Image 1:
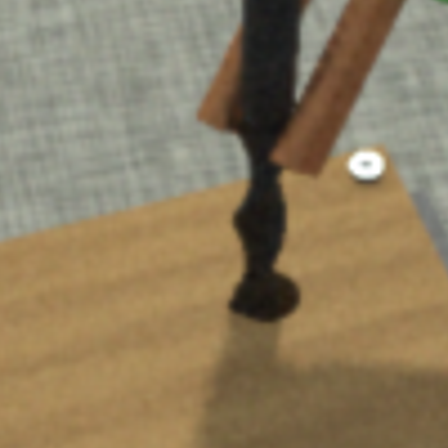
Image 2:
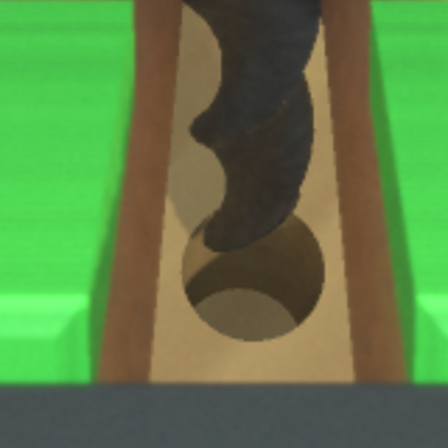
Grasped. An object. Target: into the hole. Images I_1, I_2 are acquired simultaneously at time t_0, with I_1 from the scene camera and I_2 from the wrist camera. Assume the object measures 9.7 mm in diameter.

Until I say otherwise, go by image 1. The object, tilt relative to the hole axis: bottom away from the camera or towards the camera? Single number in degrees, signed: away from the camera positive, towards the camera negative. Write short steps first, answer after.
If it were straight, the object would be seen about 39° from end-on
It's seen about 38° from end-on
Its tail end leans 39 - 38 = 1° towards the camera, so its bottom points away from the camera
So: 1

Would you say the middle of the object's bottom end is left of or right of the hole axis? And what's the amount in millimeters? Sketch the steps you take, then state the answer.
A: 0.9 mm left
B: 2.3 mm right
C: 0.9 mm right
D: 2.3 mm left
Bottom at [253, 307], hole at [266, 296]
Gap along the axis ≈ 1.3 mm
Pushed straight in, it lands at [253, 311]
Its miss has a component of 12.8 px left
Scale that way ≈ 5.55 px/mm
Offset = 12.8 / 5.55 = 2.3 mm
So: D

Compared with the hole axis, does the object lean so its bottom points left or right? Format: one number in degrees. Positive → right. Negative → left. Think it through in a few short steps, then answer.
Bottom at [253, 307]
50 mm back along its center line: [265, 124]
If it were straight, that would be at [252, 118]
The difference has a component of 12.1 px right
At about 5.94 px/mm, that's 12.1 / 5.94 = 2.0 mm
Its tail end leans asin(2.0 / 50) = 2° that way, so its bottom points left
So: -2

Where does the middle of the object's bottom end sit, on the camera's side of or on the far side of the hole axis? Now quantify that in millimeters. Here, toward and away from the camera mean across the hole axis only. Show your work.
Image 1: bottom at [253, 307], hole at [266, 296]
Image 2: bottom at [251, 215], hole at [253, 269]
Let g be the gap along the axis, d the offset away from image 1's camera, and s the offset to the right in image 1
s ≈ -2.3 mm
In image 1 it looks -2.0 mm out along the axis: 0.64 g + 0.77 d = -2.0
In image 2 it looks 4.4 mm out along the axis: 0.31 g - 0.69 d - 0.66 s = 4.4
Solving: g = 1.2 mm, d = -3.6 mm
So: camera's side, 3.6 mm
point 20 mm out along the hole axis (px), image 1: [266, 223]
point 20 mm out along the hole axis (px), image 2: [266, 187]
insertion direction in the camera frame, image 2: [-0.05, 0.52, 0.85]
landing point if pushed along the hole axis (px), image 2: [250, 220]

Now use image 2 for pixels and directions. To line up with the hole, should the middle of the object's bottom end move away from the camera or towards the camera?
towards
